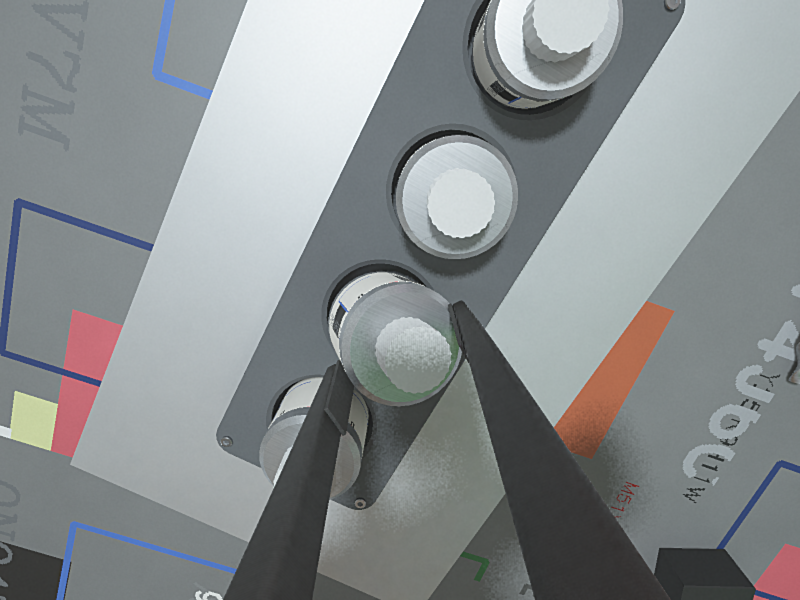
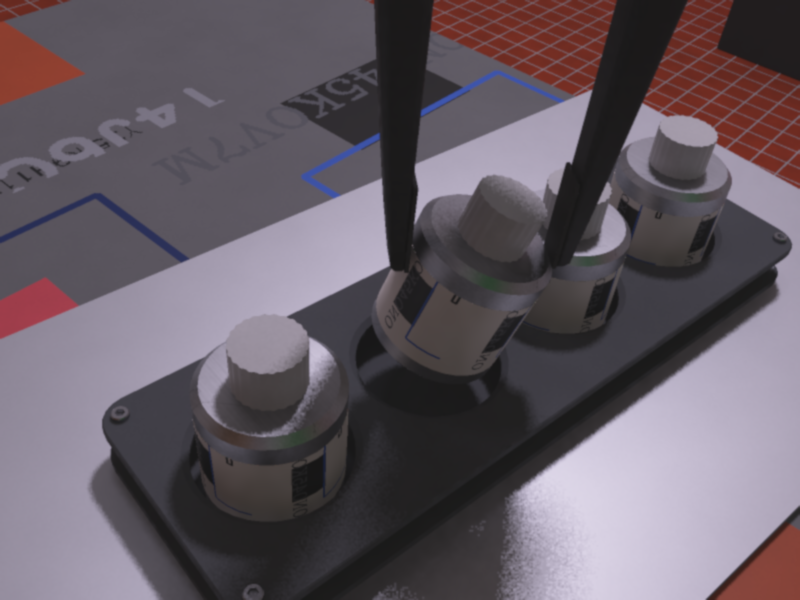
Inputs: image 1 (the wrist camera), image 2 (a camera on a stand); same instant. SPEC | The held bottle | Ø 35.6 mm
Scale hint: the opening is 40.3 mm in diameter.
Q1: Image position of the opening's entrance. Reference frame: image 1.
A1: (381, 318)

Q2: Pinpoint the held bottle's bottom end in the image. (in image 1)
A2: (378, 321)

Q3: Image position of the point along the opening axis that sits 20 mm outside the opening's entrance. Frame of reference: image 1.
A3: (377, 338)

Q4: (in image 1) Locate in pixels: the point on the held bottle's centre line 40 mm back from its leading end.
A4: (409, 351)

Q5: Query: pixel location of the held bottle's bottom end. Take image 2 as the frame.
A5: (430, 337)

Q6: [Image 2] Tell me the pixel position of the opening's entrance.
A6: (429, 355)

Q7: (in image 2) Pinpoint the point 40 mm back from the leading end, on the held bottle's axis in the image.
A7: (496, 227)

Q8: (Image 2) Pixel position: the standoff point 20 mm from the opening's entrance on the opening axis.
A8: (436, 302)

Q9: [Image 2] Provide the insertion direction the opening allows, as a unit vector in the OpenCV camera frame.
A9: [-0.07, 0.73, 0.68]

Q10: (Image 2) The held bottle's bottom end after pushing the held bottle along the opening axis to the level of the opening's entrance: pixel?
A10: (428, 352)

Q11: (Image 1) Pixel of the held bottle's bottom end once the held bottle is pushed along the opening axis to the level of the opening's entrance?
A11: (379, 315)

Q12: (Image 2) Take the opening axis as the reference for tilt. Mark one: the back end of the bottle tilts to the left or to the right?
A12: right

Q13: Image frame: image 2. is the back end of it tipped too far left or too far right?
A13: right

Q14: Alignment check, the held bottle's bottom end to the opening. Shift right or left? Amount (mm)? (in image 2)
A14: Right, 0.3 mm

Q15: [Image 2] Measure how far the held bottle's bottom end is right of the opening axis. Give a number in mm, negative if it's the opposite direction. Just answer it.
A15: -0.3

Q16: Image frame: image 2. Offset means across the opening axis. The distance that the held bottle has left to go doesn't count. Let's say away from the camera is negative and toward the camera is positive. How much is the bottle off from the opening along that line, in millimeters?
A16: -1.2 mm

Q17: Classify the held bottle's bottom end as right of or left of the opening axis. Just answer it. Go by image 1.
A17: Left

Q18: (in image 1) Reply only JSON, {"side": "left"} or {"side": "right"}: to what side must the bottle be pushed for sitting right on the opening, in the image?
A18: {"side": "right"}

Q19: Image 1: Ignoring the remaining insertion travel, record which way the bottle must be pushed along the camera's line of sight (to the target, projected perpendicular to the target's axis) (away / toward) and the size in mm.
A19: Away, 0.9 mm

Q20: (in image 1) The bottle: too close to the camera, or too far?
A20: Too close
